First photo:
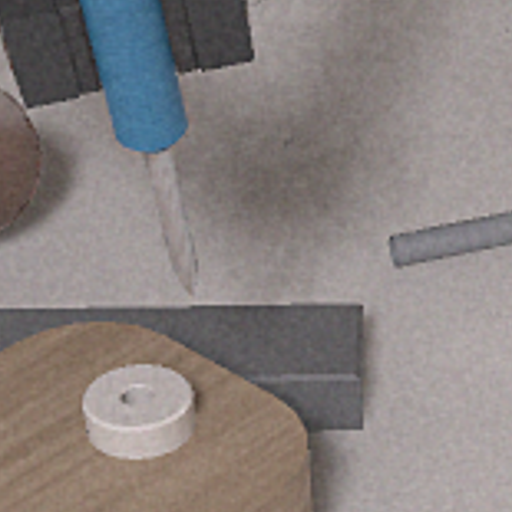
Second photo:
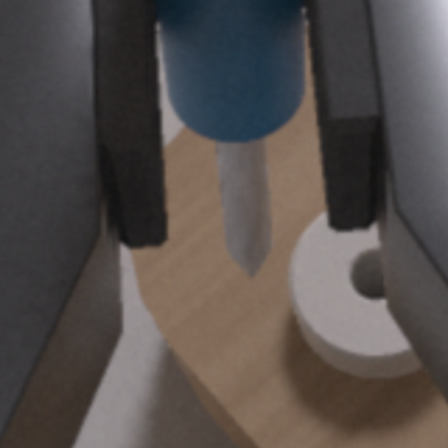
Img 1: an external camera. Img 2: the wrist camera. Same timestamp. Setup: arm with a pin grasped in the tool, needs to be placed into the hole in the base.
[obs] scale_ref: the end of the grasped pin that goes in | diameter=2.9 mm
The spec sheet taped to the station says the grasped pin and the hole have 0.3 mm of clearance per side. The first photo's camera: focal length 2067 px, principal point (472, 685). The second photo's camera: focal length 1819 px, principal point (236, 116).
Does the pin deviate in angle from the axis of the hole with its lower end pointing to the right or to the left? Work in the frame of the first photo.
Right

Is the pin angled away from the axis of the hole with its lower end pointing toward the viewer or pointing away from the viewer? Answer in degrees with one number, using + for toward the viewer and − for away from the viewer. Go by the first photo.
-8

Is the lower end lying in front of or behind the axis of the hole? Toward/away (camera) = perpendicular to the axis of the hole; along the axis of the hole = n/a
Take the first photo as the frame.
Behind

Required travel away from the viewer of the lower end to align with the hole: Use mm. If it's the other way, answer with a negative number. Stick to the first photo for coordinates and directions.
-3
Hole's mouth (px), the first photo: (137, 395)
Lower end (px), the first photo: (192, 295)
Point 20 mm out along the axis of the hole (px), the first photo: (114, 242)
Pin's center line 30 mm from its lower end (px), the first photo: (137, 68)
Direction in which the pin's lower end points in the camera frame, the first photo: [0.07, 0.60, 0.80]
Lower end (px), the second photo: (251, 274)
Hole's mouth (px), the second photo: (375, 275)
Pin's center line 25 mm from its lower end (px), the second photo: (234, 61)
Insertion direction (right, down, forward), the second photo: [0.13, 0.40, 0.90]
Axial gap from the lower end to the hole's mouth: 10 mm
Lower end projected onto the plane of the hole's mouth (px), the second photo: (270, 323)
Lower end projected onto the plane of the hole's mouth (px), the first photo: (201, 372)
